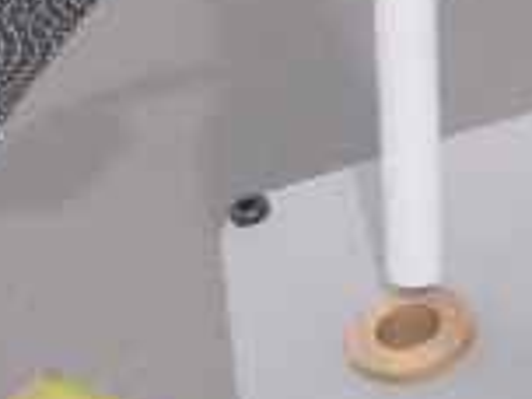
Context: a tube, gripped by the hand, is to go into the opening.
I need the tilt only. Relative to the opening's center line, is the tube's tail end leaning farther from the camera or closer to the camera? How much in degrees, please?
farther, 9 degrees
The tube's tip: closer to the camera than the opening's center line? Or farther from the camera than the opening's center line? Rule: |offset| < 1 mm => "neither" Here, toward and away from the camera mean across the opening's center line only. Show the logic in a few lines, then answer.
Tip at (414, 274), opening at (407, 326)
Gap along the axis ≈ 3.4 mm
Pushed straight in, it lands at (419, 294)
Its miss has a component of 28.1 px farther from the camera
Scale that way ≈ 4.73 px/mm
Offset = 28.1 / 4.73 = 5.9 mm
Final answer: farther
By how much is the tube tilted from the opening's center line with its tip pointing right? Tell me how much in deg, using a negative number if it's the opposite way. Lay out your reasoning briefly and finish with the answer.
Tip at (414, 274)
30 mm back along its center line: (406, 53)
If it were straight, that would be at (356, 76)
The difference has a component of 55.8 px right
At about 8.38 px/mm, that's 55.8 / 8.38 = 6.7 mm
Its tail end leans asin(6.7 / 30) = 13° that way, so its tip points left
Final answer: -13
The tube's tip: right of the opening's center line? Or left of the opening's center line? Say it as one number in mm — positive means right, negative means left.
2.7
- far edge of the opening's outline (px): (402, 306)
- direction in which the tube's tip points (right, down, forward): [0.07, 0.87, 0.49]
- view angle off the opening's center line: 51 degrees
